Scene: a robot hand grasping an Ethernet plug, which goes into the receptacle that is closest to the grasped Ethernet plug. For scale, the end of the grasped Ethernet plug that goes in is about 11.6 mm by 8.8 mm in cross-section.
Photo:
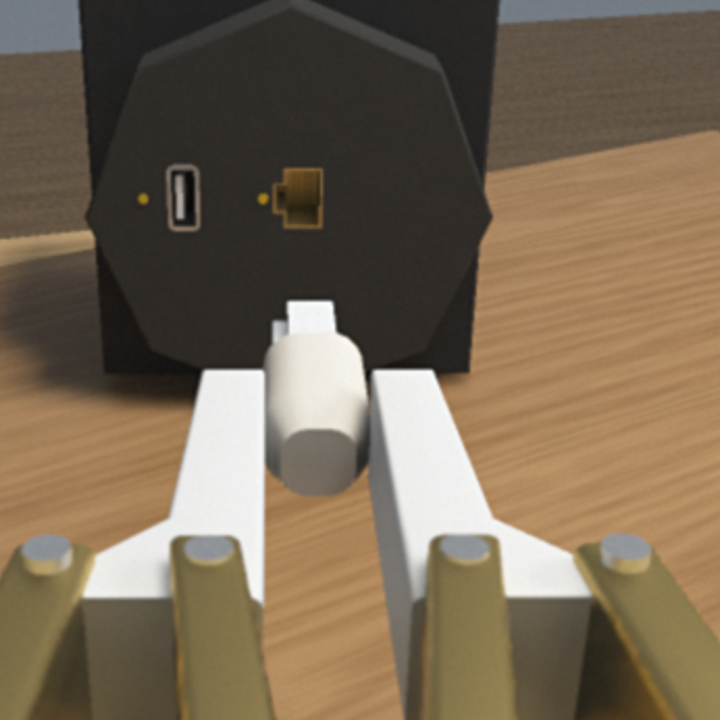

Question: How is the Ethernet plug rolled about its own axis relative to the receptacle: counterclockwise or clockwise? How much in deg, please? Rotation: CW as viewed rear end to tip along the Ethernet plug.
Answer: 0.0 deg
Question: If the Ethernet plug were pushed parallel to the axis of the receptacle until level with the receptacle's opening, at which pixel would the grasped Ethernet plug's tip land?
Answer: (297, 175)
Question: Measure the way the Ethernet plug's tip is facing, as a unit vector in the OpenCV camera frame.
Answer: [-0.01, -0.47, 0.88]
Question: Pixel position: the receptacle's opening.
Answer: (303, 198)
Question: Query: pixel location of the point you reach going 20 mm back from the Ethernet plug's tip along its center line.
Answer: (313, 392)
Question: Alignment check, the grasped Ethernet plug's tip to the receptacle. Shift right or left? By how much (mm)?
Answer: 0.9 mm right
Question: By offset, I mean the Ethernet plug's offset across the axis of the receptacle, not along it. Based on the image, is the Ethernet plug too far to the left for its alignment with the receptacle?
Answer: Yes
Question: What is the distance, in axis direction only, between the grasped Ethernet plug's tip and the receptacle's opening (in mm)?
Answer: 87.5
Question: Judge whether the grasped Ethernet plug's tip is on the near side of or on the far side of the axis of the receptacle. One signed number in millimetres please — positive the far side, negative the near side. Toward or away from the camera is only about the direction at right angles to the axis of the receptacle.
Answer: -5.1
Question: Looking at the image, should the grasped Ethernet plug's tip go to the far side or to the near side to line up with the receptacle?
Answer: Far side
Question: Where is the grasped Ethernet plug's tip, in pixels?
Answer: (309, 336)
